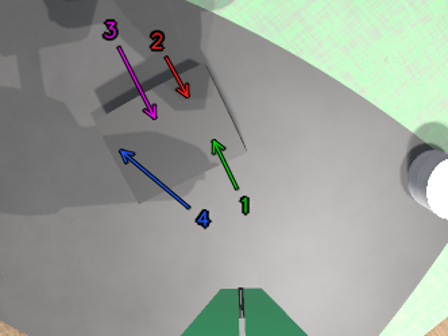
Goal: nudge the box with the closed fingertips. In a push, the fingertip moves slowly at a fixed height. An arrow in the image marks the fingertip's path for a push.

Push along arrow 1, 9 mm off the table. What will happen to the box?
It slides, and turns counterclockwise by about 10° (seen from above).

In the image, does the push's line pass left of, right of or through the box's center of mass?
Right of it

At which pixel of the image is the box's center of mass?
(172, 132)

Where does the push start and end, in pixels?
From (236, 188) to (214, 141)
